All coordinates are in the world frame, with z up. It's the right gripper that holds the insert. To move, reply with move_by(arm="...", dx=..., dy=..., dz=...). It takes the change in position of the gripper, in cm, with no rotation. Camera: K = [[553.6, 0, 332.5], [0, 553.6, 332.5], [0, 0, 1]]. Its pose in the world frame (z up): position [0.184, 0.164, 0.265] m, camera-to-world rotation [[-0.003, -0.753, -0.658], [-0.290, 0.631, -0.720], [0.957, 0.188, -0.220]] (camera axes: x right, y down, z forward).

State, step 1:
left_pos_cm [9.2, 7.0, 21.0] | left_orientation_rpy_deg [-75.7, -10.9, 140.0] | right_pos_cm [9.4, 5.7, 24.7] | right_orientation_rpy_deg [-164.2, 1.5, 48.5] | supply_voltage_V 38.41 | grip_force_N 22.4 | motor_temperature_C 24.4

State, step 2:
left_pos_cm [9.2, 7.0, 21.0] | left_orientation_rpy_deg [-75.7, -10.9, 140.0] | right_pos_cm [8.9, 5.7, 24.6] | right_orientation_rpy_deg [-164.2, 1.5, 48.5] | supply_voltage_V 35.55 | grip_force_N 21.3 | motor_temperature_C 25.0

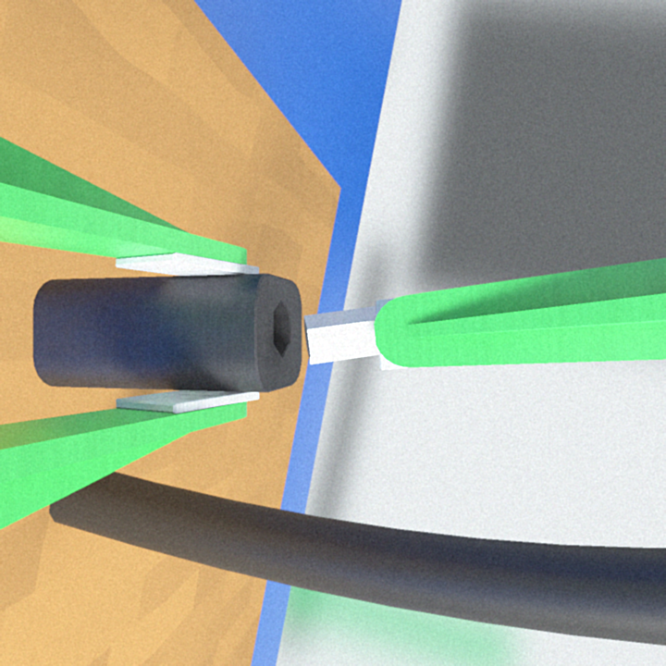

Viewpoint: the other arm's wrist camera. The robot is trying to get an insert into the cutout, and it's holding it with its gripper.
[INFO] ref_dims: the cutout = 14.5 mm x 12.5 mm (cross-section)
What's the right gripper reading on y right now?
5.7
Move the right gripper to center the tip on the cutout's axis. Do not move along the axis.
move_by(arm="right", dx=0.5, dy=0.1, dz=-0.1)
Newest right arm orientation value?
[-164.2, 1.5, 48.5]
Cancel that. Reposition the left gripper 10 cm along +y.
move_by(arm="left", dx=0.0, dy=10.0, dz=0.0)
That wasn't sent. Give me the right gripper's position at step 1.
[9.4, 5.7, 24.7]
